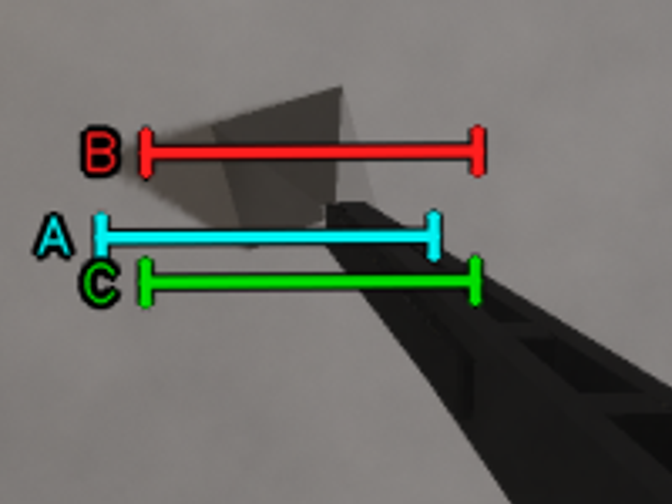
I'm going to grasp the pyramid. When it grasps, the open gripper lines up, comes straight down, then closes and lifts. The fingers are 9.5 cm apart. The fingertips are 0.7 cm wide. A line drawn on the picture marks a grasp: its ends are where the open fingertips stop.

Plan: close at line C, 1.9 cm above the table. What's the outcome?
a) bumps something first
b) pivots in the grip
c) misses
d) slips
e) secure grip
c
